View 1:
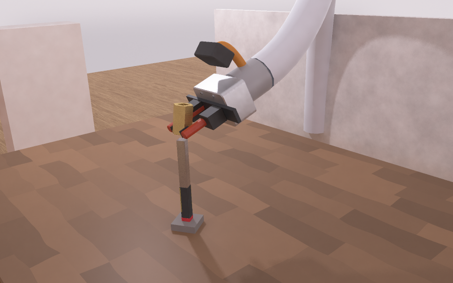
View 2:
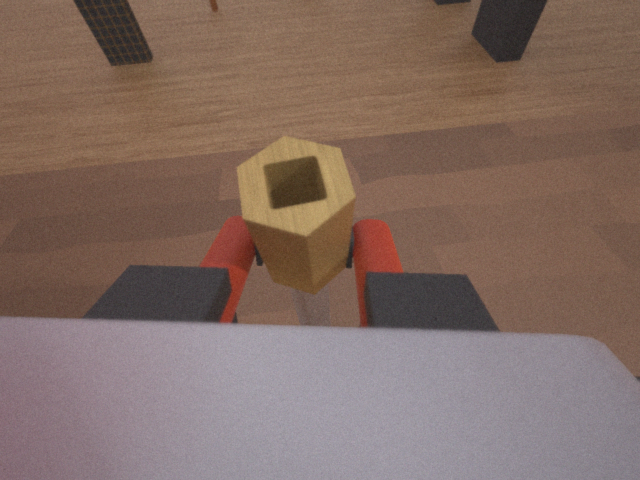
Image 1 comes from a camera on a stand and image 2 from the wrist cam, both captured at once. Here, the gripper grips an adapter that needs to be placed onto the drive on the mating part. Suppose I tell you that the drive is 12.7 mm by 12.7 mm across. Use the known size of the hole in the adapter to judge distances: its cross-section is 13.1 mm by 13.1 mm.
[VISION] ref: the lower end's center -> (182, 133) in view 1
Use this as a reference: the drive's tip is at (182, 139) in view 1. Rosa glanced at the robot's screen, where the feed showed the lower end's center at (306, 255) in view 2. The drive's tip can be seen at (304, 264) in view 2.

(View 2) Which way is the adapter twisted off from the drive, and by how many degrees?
Clockwise, 27°
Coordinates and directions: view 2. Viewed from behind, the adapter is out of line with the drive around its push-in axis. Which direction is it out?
Clockwise
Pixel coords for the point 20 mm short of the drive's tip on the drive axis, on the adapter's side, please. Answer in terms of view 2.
(299, 233)
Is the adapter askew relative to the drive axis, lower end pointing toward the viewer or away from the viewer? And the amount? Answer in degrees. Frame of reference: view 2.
Away, 8 degrees
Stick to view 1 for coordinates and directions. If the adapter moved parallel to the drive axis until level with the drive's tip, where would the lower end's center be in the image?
(182, 139)
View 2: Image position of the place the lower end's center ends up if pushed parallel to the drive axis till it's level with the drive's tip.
(308, 267)
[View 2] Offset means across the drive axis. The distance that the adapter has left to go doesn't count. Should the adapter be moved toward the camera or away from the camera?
away from the camera
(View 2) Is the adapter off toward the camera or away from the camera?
toward the camera
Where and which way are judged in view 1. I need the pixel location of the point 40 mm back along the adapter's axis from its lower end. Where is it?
(183, 105)
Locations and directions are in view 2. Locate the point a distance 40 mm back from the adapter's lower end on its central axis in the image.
(295, 186)
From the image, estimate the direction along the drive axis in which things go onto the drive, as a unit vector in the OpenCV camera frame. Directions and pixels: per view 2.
[0.05, 0.57, 0.82]
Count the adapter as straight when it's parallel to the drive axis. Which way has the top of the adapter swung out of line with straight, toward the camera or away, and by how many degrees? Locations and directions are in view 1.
Away from the camera, 5°
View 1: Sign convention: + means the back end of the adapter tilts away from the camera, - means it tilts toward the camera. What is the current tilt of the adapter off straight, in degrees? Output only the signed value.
+5
